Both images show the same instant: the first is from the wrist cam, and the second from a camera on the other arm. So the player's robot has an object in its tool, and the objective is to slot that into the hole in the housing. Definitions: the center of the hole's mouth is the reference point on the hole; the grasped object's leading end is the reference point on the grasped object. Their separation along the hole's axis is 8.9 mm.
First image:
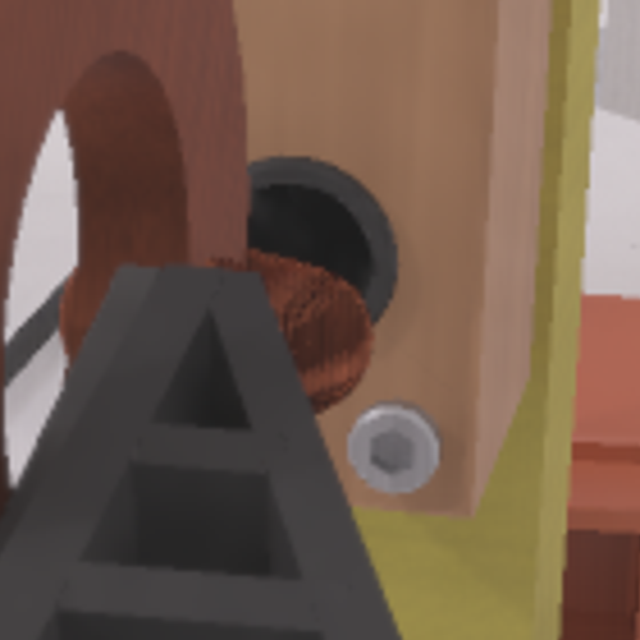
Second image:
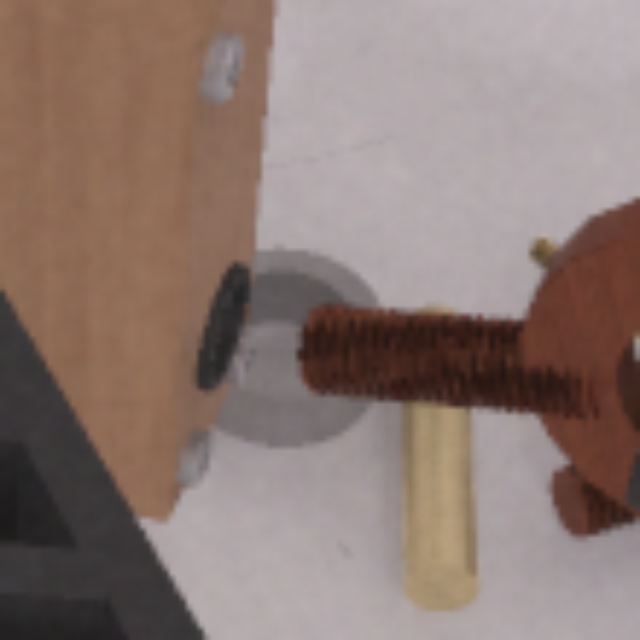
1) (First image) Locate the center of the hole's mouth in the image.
[291, 262]
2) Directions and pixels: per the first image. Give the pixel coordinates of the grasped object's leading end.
[301, 340]
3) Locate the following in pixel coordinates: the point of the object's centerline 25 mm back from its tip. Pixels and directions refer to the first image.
[184, 325]
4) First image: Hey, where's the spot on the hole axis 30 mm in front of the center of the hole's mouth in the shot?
[176, 419]
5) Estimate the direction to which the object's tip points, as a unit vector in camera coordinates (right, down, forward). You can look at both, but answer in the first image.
[0.13, 0.00, 0.99]
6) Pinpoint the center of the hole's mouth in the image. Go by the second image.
[230, 329]
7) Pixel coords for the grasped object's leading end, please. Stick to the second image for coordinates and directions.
[317, 348]
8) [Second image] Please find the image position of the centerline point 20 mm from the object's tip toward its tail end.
[492, 363]
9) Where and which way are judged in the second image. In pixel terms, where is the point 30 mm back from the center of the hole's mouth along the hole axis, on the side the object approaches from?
[505, 409]
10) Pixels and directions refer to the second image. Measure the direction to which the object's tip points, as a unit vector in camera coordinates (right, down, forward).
[-0.86, -0.08, 0.51]
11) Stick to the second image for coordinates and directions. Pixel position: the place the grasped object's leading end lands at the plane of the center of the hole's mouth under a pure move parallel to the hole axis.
[238, 325]
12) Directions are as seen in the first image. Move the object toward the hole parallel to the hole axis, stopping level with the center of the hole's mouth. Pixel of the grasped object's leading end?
[329, 298]
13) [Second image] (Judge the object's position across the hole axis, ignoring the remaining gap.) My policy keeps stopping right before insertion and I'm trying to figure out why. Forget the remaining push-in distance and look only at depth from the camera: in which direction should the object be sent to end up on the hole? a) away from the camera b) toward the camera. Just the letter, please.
b
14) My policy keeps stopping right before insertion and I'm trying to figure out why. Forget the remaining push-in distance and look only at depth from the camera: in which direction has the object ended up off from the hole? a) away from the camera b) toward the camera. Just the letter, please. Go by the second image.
a
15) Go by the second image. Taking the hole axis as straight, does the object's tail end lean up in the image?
Yes
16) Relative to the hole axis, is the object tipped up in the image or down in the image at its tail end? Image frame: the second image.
Up
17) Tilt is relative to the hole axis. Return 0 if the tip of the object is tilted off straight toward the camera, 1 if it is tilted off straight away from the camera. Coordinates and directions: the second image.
1
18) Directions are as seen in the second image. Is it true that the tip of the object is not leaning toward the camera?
Yes
